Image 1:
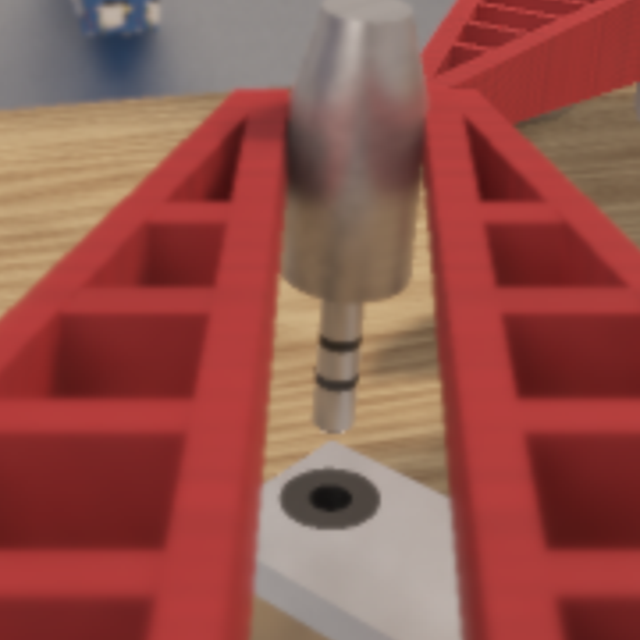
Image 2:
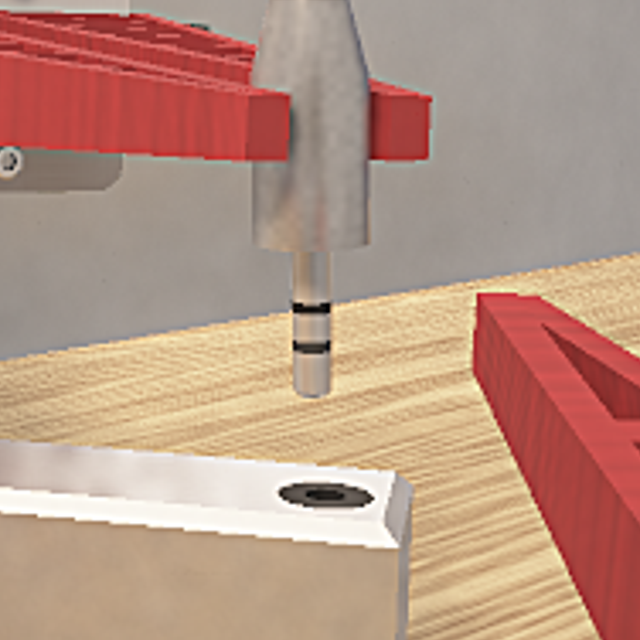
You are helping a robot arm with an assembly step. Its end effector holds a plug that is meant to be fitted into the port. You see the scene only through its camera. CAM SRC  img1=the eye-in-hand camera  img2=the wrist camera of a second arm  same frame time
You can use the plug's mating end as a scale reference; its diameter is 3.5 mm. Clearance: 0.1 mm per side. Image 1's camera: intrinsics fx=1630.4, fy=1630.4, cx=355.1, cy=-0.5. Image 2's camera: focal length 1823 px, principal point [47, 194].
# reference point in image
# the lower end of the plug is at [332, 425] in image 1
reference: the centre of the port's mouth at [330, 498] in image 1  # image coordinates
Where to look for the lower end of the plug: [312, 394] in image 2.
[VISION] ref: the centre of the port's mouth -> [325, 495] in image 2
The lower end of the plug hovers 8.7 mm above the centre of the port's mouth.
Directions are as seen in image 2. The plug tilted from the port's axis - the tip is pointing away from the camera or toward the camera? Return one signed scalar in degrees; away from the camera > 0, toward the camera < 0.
+1.7
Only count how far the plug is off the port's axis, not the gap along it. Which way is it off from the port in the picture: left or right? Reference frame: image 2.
Left
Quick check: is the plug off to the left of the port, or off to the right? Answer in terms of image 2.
It's off to the left.
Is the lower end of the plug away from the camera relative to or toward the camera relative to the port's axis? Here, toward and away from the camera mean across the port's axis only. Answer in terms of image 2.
Away
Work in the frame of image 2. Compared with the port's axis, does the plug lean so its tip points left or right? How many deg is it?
Right, 2.5°
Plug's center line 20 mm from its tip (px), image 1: [351, 201]
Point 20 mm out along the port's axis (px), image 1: [334, 286]
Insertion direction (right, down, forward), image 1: [-0.02, 0.95, 0.31]
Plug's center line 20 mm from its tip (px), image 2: [310, 175]
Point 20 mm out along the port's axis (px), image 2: [333, 275]
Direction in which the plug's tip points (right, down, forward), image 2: [0.03, 0.99, 0.15]
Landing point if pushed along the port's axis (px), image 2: [309, 488]
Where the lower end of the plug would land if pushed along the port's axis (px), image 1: [330, 516]
